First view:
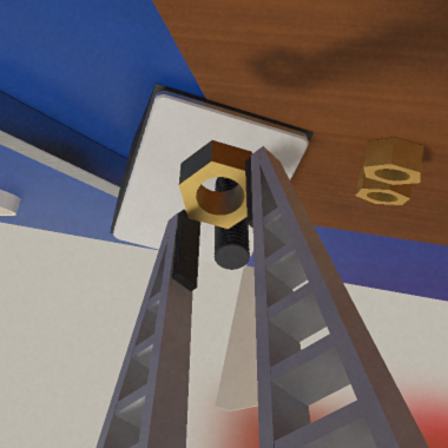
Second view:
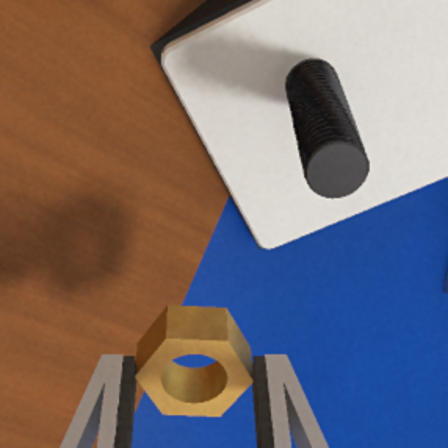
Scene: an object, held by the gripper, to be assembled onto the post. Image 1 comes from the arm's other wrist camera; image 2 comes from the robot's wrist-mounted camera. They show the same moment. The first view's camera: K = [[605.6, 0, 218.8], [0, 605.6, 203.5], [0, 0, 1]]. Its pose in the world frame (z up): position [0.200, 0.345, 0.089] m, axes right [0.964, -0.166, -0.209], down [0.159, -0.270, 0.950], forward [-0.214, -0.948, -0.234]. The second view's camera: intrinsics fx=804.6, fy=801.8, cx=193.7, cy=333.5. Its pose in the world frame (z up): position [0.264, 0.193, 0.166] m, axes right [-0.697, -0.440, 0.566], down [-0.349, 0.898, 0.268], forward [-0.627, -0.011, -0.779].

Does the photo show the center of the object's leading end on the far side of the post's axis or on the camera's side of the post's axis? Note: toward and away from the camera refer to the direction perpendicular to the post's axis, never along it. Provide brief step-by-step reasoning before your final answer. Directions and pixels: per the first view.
The first view: leading end at (220, 173), post at (232, 257)
The second view: leading end at (194, 344), post at (337, 171)
Let g be the gap along the axis, d the offset away from the first view's camera, and s the offset to the right in the first view
s ≈ -3.2 mm
In the first view it looks -22.7 mm out along the axis: 0.69 g + 0.73 d + 0.01 s = -22.7
In the second view it looks 23.5 mm out along the axis: 0.49 g - 0.39 d - 0.78 s = 23.5
Solving: g = 10.4 mm, d = -40.8 mm
=> Camera's side

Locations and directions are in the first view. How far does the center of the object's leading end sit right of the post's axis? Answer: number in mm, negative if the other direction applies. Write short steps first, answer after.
Leading end at (220, 173), post at (232, 257)
Gap along the axis ≈ 10.5 mm
Pushed straight on, it lands at (220, 152)
Its miss has a component of 10.6 px left
Scale that way ≈ 3.29 px/mm
Offset = 10.6 / 3.29 = 3.2 mm
=> -3.2

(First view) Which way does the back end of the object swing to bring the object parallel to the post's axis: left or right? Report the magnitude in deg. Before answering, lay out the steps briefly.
Leading end at (220, 173)
10 mm back along its center line: (220, 196)
If it were straight, that would be at (220, 196)
The difference has a component of 0.0 px right
At about 3.9 px/mm, that's 0.0 / 3.9 = 0.0 mm
Its back end leans asin(0.0 / 10) = 0° that way
=> 0 degrees

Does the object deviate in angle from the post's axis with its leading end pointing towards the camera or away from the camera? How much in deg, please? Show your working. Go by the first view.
Leading end at (220, 173)
10 mm back along its center line: (220, 196)
If it were straight, that would be at (220, 196)
The difference has a component of 0.0 px away from the camera
At about 3.09 px/mm, that's 0.0 / 3.09 = 0.0 mm
Its back end leans asin(0.0 / 10) = 0° that way
=> 0 degrees

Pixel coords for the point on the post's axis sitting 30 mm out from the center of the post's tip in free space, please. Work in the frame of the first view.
(233, 330)

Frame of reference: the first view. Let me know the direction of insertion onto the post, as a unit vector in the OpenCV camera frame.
[0.00, -0.62, 0.78]

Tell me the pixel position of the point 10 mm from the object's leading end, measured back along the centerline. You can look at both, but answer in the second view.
(194, 378)

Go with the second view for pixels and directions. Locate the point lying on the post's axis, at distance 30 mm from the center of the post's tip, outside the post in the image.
(364, 265)

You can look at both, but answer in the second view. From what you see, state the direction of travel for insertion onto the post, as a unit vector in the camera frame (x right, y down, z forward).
[0.00, -0.63, 0.77]

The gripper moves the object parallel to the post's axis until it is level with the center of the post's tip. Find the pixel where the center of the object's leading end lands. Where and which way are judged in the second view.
(194, 311)
